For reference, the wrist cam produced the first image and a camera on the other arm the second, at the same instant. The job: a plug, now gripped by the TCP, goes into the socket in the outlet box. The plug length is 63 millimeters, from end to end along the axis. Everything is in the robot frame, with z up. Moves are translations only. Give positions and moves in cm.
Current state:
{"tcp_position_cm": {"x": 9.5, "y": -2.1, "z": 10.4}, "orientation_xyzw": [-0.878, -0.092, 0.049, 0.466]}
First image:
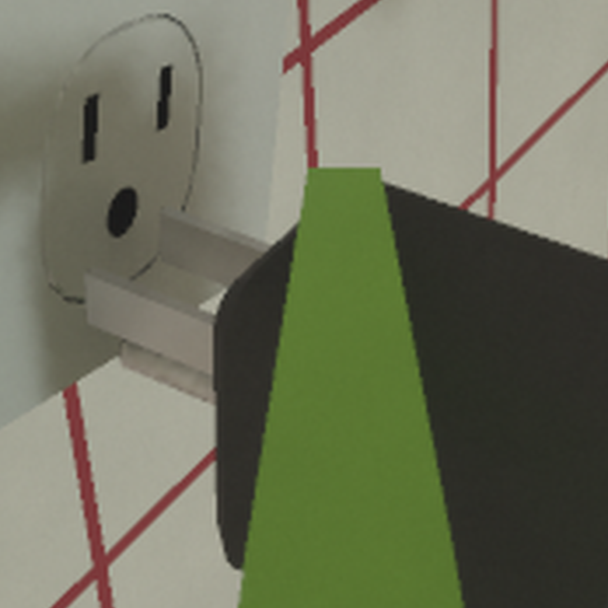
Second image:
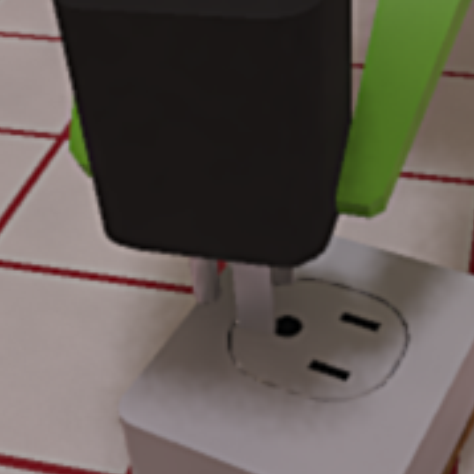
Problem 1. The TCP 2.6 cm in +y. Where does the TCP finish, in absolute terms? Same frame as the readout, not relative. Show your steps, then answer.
Now at {"x": 9.5, "y": -2.1, "z": 10.4}
Move by {"x": 0.0, "y": 2.6, "z": 0.0}
x: 9.5 + 0.0 = 9.5
y: -2.1 + 2.6 = 0.5
z: 10.4 + 0.0 = 10.4
=> {"x": 9.5, "y": 0.5, "z": 10.4}
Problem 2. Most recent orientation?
[-0.878, -0.092, 0.049, 0.466]
